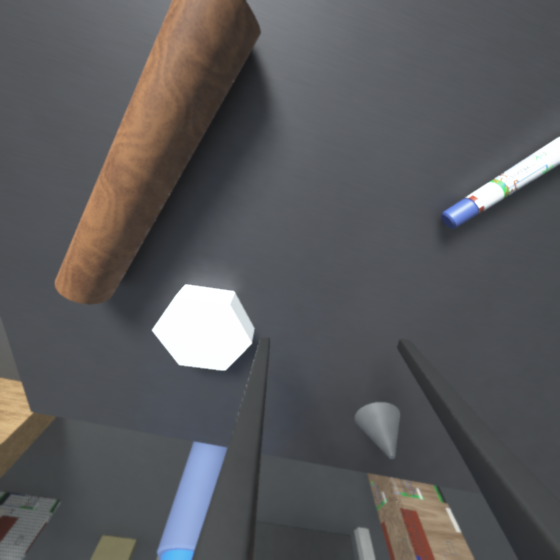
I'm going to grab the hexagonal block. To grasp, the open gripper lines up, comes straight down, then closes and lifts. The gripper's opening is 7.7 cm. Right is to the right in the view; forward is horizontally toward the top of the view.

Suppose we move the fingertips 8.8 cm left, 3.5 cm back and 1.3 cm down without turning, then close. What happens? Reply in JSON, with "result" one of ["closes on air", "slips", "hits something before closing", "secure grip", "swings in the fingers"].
{"result": "closes on air"}
